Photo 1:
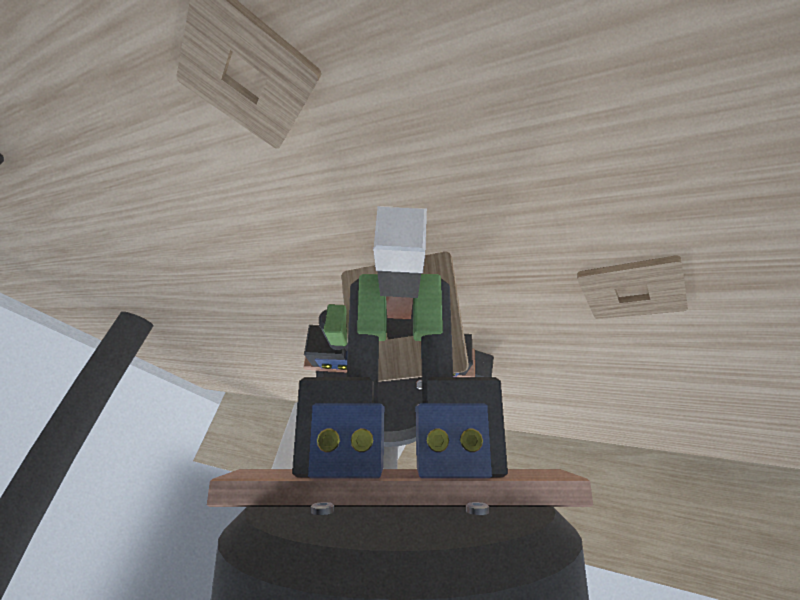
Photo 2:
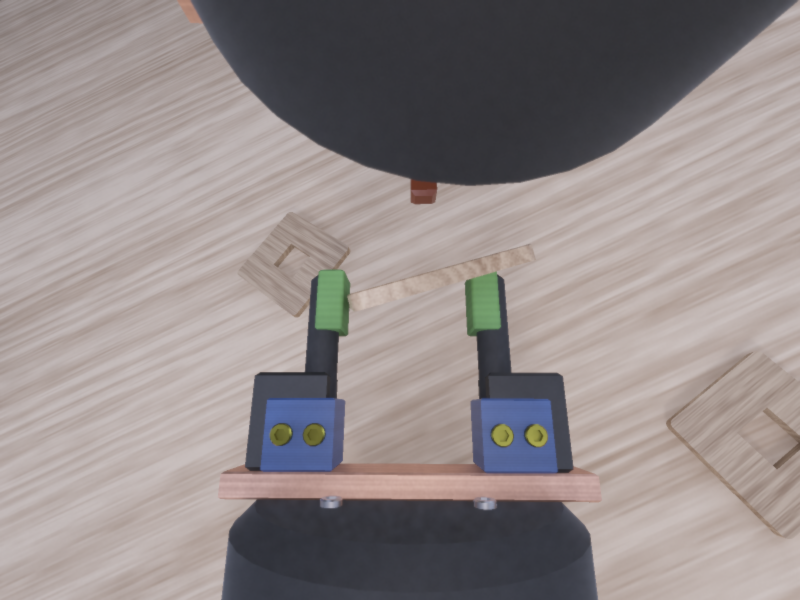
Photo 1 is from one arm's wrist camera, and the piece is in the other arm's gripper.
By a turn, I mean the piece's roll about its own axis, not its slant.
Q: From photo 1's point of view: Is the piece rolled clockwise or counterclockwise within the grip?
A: Counterclockwise
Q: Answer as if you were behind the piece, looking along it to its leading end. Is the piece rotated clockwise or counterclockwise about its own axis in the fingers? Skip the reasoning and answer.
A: Clockwise
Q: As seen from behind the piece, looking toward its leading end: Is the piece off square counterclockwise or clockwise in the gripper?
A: Clockwise
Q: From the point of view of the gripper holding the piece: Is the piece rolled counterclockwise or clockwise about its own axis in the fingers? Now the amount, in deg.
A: Clockwise, 11°
